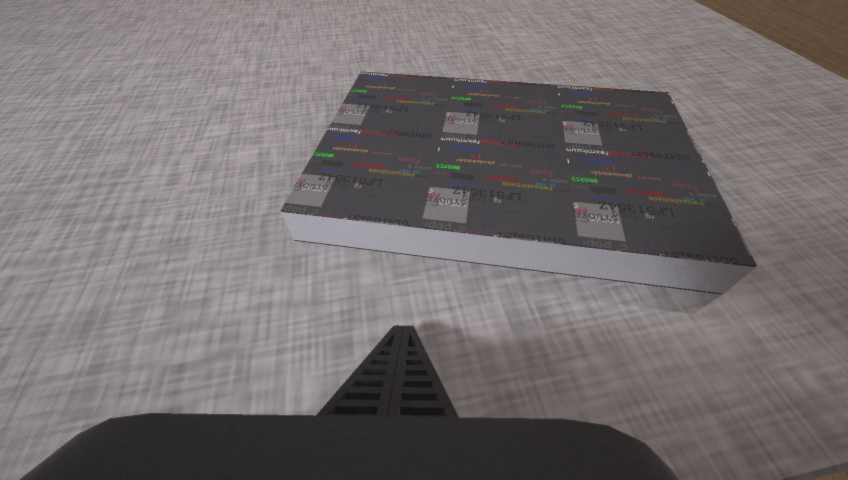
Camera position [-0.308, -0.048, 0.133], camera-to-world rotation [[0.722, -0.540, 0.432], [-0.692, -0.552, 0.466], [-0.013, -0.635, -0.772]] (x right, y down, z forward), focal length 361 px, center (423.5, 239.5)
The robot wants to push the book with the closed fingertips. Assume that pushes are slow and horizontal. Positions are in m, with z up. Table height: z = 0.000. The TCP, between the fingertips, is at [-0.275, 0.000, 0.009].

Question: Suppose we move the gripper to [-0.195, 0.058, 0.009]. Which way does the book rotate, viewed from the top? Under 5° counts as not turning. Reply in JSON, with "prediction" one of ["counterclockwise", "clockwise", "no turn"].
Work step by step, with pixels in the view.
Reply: The push goes from [403, 332] to [442, 163].
In the view, it goes mostly up.
The center of mass is at [501, 158].
The push's line passes left of the center of mass.
Pushing up, left of the center of mass, turns it clockwise.
Answer: {"prediction": "clockwise"}
